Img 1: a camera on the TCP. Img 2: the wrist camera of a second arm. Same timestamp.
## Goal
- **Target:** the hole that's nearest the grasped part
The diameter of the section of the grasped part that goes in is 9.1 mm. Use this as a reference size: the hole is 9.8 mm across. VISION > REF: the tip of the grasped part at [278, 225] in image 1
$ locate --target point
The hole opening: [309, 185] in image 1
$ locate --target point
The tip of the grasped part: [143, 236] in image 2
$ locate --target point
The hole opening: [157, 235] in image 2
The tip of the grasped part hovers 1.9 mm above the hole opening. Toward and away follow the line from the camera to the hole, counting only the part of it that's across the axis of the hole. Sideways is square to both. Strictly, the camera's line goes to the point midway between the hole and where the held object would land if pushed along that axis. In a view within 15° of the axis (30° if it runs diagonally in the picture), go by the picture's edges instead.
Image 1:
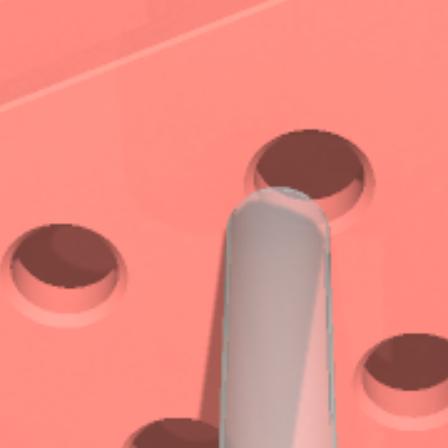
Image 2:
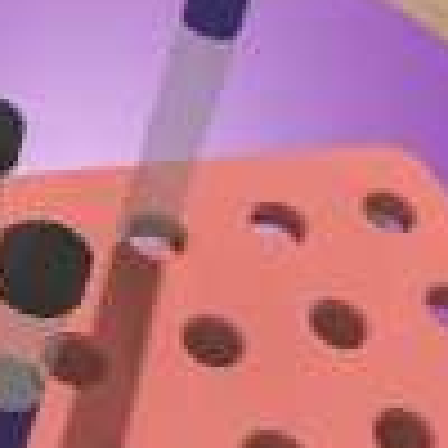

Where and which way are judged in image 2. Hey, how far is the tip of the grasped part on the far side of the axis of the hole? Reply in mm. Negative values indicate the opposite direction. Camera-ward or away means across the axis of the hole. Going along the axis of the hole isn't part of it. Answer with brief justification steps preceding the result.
Image 2: tip at [143, 236], hole at [157, 235]
Image 1: tip at [278, 225], hole at [309, 185]
Let g be the gap along the axis, d the offset away from image 2's camera, and s the offset to the right in image 2
s ≈ -2.2 mm
In image 2 it looks -0.8 mm out along the axis: 0.76 g + 0.64 d = -0.8
In image 1 it looks 3.5 mm out along the axis: 0.56 g - 0.81 d + 0.18 s = 3.5
Solving: g = 1.9 mm, d = -3.5 mm
Answer: -3.5
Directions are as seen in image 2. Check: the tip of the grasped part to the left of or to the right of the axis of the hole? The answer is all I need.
left
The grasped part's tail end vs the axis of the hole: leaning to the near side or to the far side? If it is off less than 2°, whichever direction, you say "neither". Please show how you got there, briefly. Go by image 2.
If it were straight, the grasped part would be seen about 50° from end-on
It's seen about 50° from end-on
Its tail end leans 50 - 50 = 0°
Answer: neither
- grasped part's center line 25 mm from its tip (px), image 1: [277, 410]
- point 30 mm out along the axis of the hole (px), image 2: [202, 96]
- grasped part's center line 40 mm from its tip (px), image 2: [204, 42]
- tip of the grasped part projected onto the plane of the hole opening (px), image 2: [140, 244]
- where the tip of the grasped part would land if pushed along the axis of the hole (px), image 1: [278, 213]
